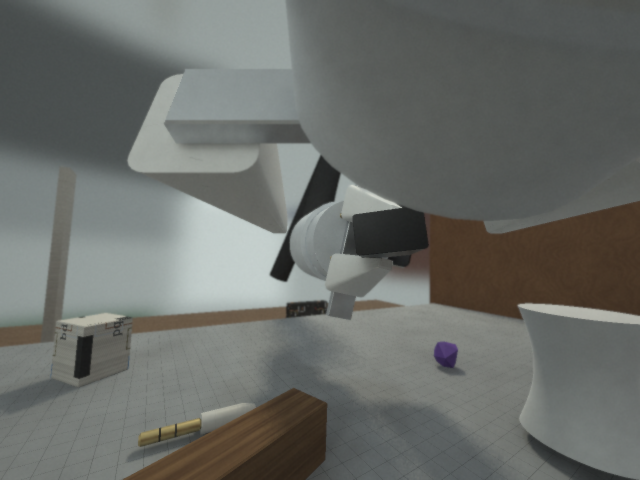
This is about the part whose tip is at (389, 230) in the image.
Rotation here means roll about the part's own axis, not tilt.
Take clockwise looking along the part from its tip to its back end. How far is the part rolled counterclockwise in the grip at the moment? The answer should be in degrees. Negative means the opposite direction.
18
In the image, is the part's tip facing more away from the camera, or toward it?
toward
